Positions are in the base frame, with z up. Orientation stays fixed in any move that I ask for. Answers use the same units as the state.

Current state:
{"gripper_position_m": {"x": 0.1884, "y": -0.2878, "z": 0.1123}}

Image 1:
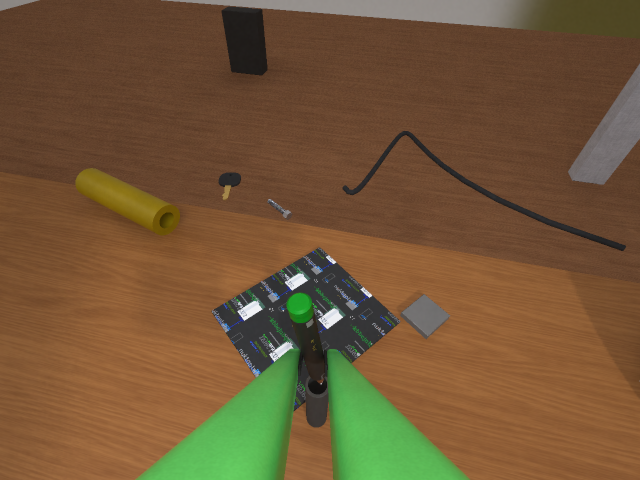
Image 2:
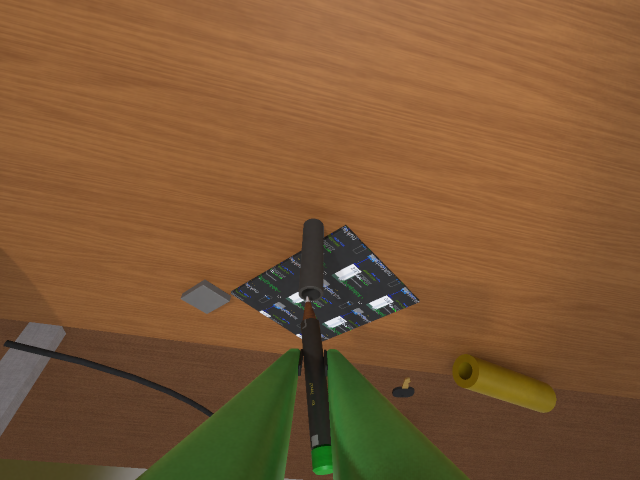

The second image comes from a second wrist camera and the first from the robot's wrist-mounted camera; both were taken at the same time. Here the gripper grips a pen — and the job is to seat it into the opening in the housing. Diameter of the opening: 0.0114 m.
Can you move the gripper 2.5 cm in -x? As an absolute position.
{"x": 0.1634, "y": -0.2878, "z": 0.1123}
